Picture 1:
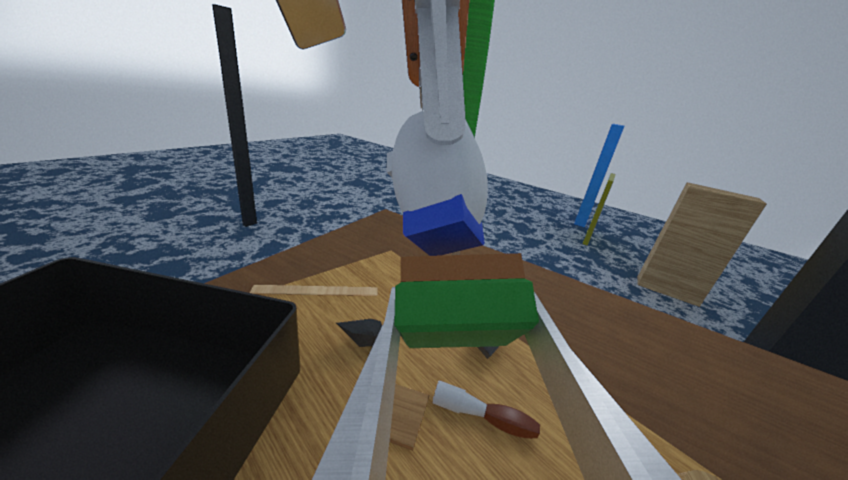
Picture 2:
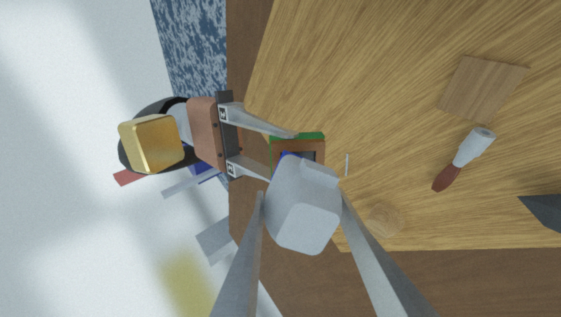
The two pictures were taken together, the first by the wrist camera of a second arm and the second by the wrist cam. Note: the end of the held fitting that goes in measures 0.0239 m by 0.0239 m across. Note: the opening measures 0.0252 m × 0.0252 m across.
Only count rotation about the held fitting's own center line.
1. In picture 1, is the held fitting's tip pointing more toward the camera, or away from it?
toward
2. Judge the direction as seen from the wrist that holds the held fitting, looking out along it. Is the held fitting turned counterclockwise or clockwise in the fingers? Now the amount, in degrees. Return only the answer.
clockwise, 25°
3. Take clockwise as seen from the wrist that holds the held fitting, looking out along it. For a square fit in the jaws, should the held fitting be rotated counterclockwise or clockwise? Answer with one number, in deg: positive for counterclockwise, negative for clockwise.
+25
